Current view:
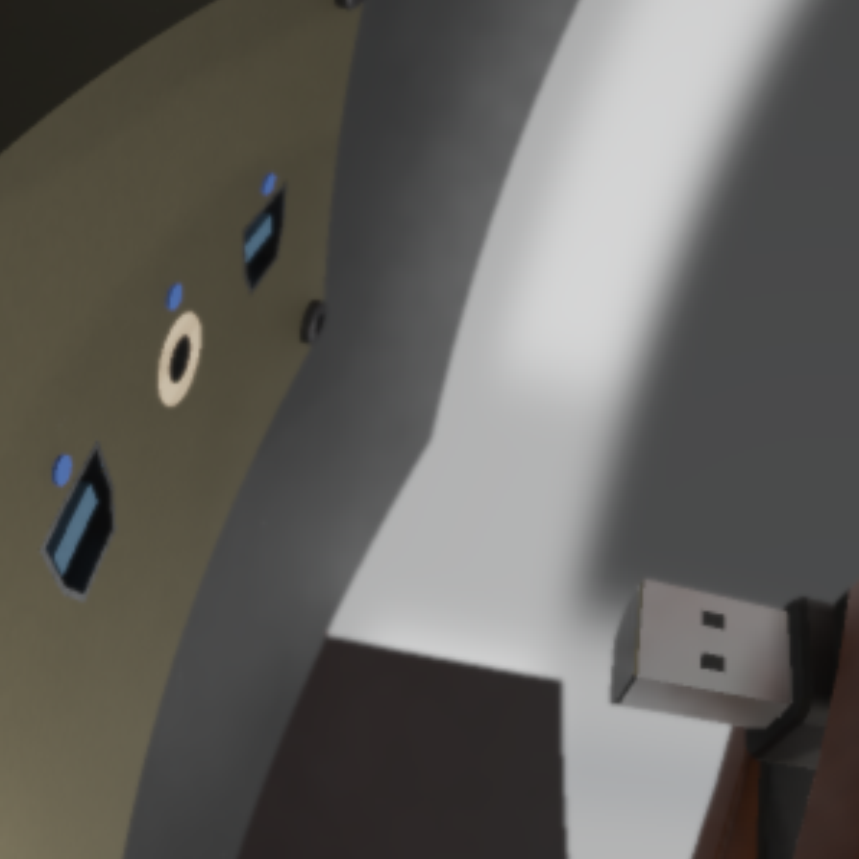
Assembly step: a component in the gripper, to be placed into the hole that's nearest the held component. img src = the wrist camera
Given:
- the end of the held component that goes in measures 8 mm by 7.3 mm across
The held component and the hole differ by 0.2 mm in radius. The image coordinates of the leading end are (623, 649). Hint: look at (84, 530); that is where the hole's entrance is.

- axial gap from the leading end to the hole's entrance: 42.3 mm
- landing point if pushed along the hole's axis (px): (90, 542)

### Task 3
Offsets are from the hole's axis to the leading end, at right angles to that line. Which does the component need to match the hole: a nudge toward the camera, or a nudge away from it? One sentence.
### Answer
It needs a nudge toward the camera.

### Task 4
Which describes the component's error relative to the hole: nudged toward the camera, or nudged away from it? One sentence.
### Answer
It's nudged away from the camera.
